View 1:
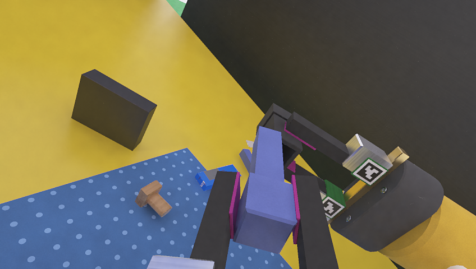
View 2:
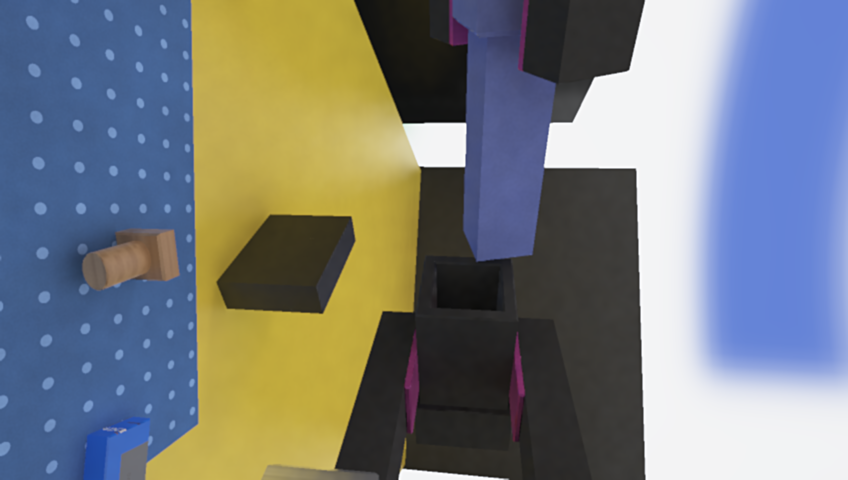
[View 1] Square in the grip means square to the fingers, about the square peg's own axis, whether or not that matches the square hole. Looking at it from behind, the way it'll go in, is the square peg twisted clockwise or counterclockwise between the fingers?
clockwise
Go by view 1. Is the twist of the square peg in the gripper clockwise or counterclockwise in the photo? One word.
clockwise
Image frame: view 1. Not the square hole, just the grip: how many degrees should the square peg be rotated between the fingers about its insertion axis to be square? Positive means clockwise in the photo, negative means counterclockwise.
-16°
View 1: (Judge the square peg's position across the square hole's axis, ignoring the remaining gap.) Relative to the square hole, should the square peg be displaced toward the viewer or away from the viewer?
Away from the viewer
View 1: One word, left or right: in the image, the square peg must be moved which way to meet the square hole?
right
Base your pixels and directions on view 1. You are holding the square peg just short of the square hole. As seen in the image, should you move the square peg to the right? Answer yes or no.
Yes
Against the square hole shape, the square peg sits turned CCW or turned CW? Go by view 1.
CCW
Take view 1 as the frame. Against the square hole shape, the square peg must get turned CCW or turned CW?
CW
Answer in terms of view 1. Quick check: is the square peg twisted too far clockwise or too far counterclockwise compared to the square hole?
counterclockwise
